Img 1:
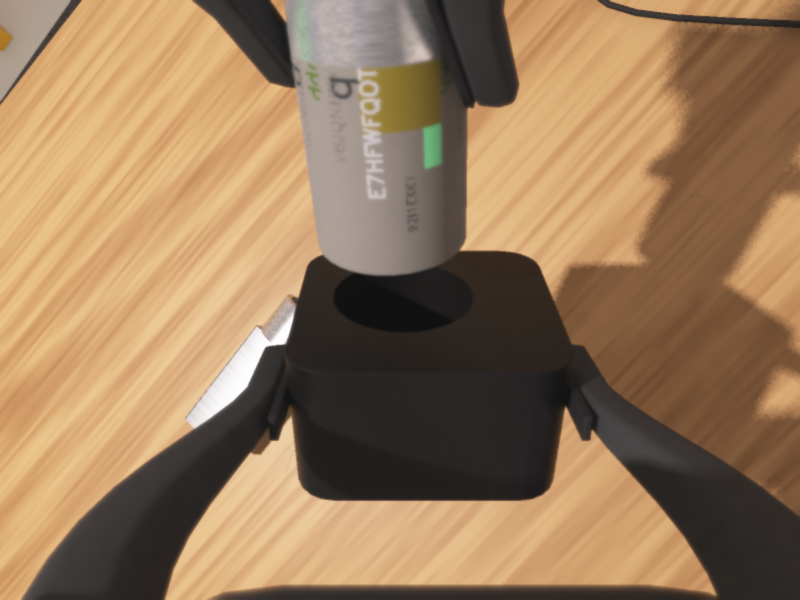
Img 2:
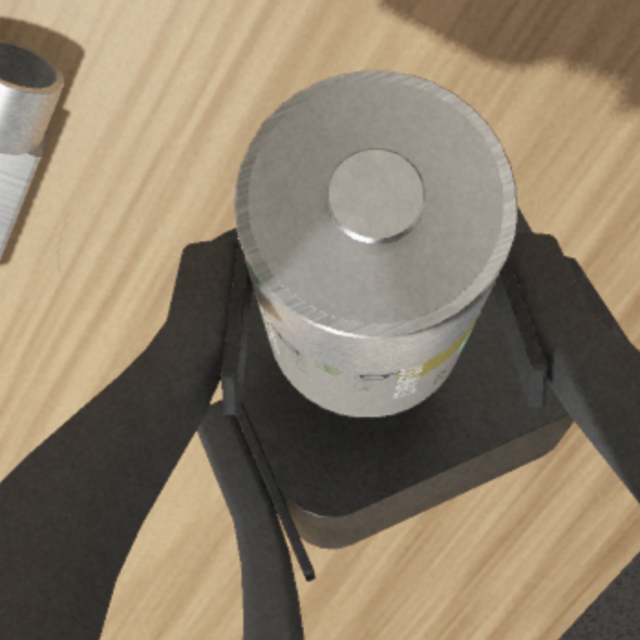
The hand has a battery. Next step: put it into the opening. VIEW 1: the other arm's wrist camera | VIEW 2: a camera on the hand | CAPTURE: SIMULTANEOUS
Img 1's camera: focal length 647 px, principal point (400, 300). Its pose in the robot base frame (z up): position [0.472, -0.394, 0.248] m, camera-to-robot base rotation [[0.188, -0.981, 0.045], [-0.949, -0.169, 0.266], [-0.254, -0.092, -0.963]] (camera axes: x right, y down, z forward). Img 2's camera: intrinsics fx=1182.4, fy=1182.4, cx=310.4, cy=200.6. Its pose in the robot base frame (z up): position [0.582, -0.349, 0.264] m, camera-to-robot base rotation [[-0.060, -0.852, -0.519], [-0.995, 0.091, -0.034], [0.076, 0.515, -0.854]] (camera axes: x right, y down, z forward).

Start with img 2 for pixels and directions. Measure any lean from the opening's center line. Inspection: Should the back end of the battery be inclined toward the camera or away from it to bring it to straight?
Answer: The back end should be inclined 6° away from the camera.
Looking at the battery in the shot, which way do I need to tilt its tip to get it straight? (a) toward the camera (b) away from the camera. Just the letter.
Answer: a
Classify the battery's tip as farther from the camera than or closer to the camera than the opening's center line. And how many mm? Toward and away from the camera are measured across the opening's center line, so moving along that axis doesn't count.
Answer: Closer, 6 mm
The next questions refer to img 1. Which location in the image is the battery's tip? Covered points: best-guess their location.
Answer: (392, 236)
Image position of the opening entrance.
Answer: (403, 294)
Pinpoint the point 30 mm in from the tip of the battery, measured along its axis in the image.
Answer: (380, 61)
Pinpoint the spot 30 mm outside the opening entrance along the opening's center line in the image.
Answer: (403, 142)
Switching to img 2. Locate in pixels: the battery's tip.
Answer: (366, 318)
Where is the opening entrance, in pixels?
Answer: (359, 311)
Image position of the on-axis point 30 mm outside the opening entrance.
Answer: (363, 230)
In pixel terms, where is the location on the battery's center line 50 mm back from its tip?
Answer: (375, 198)
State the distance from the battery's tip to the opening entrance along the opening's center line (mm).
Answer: 15 mm
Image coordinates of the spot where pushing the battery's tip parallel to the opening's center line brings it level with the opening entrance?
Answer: (363, 352)
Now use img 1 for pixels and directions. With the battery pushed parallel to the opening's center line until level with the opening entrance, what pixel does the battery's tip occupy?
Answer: (392, 309)
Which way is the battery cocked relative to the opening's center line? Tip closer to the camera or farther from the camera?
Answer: Farther
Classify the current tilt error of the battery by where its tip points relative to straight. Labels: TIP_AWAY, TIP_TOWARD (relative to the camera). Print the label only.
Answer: TIP_AWAY
